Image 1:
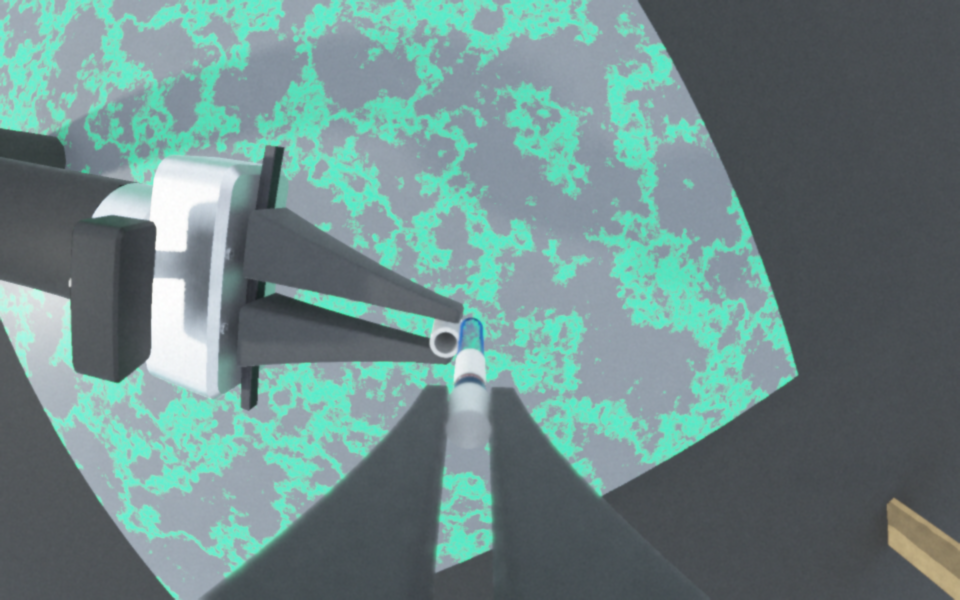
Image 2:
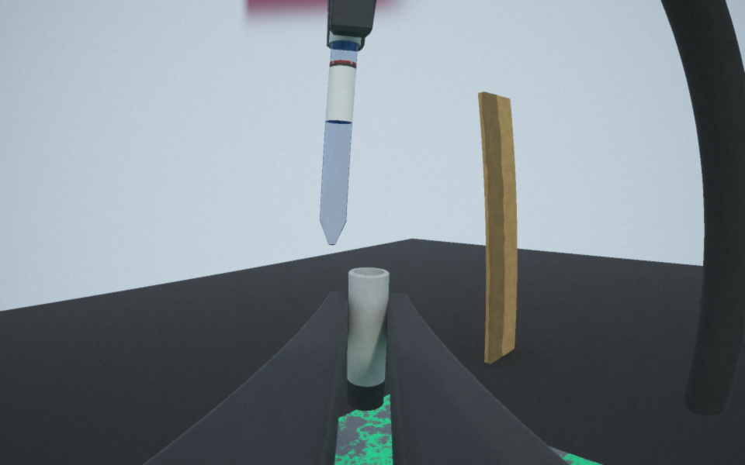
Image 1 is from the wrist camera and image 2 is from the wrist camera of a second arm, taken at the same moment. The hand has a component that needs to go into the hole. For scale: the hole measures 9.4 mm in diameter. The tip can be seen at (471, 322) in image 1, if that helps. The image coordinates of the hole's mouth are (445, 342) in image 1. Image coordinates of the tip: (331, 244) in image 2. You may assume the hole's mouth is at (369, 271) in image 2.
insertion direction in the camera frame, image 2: [-0.03, 0.99, 0.13]
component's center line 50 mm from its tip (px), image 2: (340, 92)
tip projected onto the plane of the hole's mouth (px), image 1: (471, 317)
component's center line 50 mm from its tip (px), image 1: (470, 375)

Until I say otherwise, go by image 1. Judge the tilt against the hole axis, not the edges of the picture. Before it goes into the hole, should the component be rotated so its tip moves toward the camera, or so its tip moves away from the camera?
It should be rotated so its tip moves away from the camera.

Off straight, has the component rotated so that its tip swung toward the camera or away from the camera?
Toward the camera

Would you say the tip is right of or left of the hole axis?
right

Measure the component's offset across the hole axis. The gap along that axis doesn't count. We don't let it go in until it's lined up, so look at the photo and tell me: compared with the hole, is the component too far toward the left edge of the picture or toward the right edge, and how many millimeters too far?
Toward the right edge, 9.8 mm

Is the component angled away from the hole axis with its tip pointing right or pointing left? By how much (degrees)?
right, 1°

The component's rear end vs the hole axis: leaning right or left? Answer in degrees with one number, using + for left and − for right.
+1
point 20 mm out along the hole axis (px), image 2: (370, 207)
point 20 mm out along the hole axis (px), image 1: (443, 360)
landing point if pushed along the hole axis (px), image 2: (331, 265)

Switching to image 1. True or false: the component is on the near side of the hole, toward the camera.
True

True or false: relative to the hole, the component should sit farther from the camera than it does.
True
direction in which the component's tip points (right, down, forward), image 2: [-0.06, 0.99, 0.14]

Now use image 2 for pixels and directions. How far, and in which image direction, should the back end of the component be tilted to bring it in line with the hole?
2° to the left
